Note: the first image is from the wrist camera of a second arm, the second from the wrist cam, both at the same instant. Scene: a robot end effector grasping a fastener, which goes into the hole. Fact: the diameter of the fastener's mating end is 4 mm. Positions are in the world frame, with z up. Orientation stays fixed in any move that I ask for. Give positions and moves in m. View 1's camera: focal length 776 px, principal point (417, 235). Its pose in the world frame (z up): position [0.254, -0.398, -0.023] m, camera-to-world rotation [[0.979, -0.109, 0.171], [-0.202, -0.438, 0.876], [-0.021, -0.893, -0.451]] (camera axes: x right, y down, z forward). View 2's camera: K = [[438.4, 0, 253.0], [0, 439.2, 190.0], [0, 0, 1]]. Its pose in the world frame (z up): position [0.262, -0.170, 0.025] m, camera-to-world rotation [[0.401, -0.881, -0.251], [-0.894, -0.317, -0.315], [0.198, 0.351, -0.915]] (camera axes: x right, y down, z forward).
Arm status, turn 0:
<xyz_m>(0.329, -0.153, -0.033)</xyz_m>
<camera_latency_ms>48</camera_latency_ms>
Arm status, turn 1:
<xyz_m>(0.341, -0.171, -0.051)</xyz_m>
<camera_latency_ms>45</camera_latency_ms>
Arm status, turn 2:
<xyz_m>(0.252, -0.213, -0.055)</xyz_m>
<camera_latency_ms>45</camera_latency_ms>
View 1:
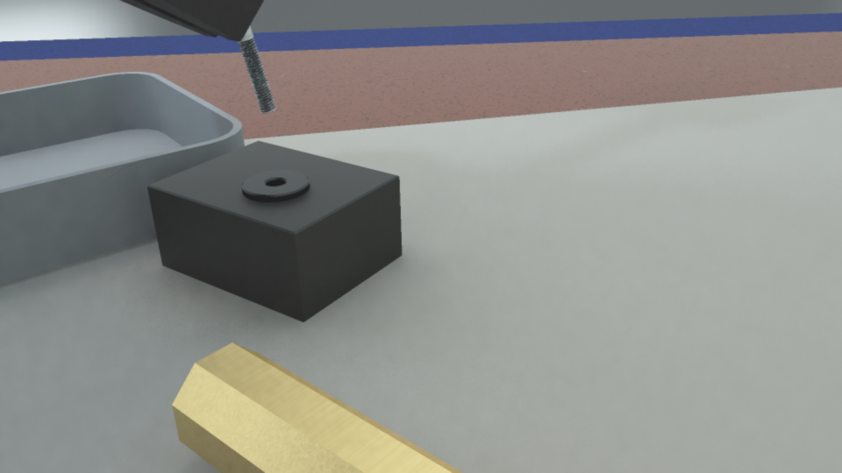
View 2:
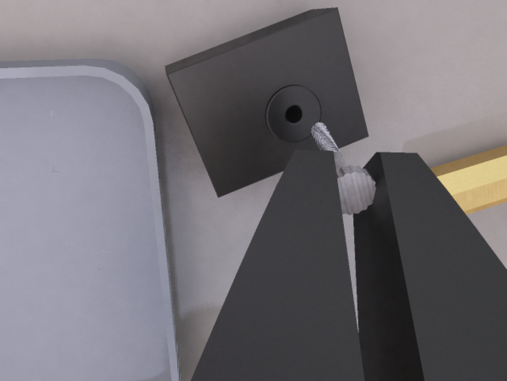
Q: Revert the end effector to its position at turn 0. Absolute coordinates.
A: (0.329, -0.153, -0.033)

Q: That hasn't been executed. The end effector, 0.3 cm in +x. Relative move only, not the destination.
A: (0.003, 0.000, 0.000)
